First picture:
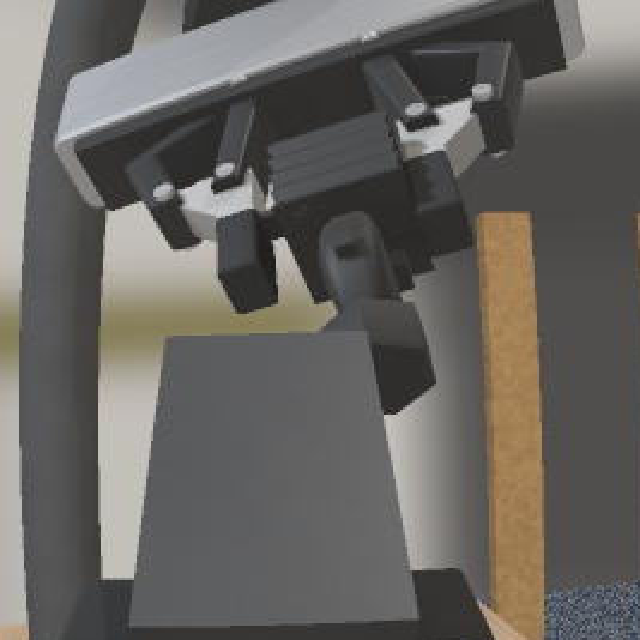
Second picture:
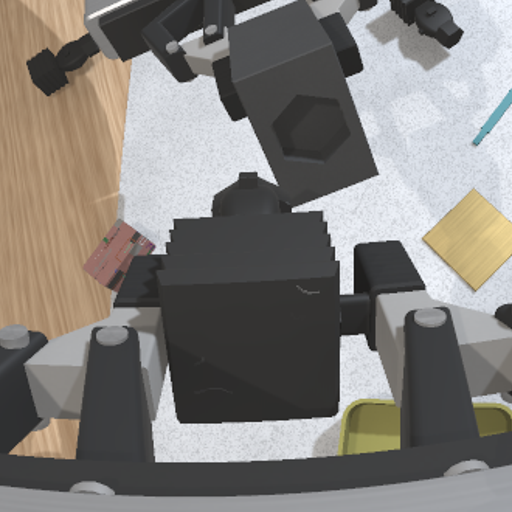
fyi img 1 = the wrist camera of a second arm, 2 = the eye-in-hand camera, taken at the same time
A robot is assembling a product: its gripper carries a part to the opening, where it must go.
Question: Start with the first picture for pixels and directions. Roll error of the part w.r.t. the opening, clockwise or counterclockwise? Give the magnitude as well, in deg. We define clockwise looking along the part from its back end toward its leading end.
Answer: 19° clockwise
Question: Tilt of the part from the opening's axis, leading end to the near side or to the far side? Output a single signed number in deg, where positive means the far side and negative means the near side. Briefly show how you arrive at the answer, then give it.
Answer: Leading end at [381, 380]
50 mm back along its center line: [350, 205]
If it were straight, that would be at [354, 247]
The difference has a component of 45.4 px to the near side
At about 4.24 px/mm, that's 45.4 / 4.24 = 10.7 mm
Its back end leans asin(10.7 / 50) = 12° that way, so its leading end points to the far side
Answer: 12
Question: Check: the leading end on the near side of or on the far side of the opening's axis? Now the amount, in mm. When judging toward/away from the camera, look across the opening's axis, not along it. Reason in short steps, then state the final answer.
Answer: The first picture: leading end at [381, 380], opening at [266, 450]
The second picture: leading end at [252, 211], opening at [311, 130]
Let g be the gap along the axis, d the offset away from the first picture's camera, and s the offset to the right in the first picture
s ≈ 19.3 mm
In the first picture it looks 11.4 mm out along the axis: 0.63 g - 0.77 d + 0.08 s = 11.4
In the second picture it looks 13.9 mm out along the axis: 0.44 g + 0.89 d - 0.06 s = 13.9
Solving: g = 22.6 mm, d = 5.7 mm
Answer: 5.7 mm to the far side
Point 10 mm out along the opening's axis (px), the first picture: [265, 410]
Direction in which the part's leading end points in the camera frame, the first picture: [0.03, 0.72, -0.69]
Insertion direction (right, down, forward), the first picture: [0.00, 0.56, -0.83]
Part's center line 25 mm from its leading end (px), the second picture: [252, 255]
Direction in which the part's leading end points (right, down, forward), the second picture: [0.01, -0.20, 0.98]
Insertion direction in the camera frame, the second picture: [-0.05, -0.40, 0.92]
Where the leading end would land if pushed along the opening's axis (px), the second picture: [247, 167]
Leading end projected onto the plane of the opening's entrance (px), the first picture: [397, 465]
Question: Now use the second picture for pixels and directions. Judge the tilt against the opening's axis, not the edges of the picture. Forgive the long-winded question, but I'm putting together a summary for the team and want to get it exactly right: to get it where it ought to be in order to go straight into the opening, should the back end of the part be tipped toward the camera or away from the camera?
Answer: Away
